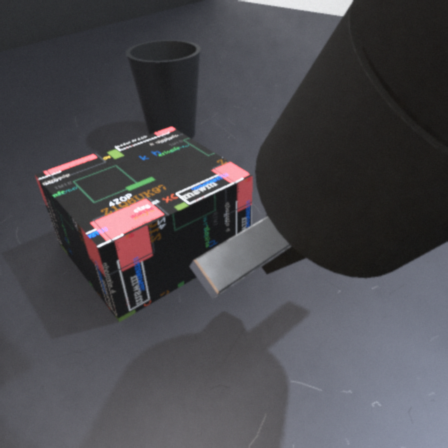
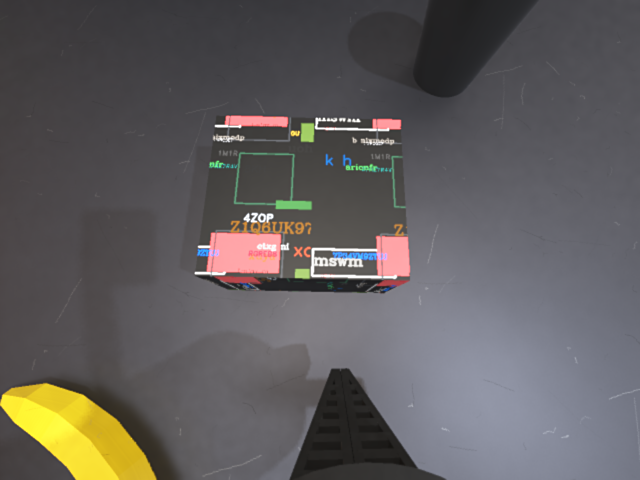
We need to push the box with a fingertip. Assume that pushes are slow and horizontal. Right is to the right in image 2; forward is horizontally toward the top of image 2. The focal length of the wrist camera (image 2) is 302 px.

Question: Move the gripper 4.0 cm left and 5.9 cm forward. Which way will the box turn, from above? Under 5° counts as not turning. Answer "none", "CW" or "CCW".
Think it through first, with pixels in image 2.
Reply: The push goes from [340, 378] to [259, 253].
In image 2, it goes mostly up.
The center of mass is at [307, 212]. Projected to the push's height, it's at [306, 205].
The push's line passes left of the center of mass.
Pushing up, left of the center of mass, turns it clockwise.
Answer: CW

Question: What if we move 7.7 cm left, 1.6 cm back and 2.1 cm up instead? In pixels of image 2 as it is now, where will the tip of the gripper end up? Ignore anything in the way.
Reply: [140, 435]

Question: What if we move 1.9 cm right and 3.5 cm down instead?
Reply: [368, 368]
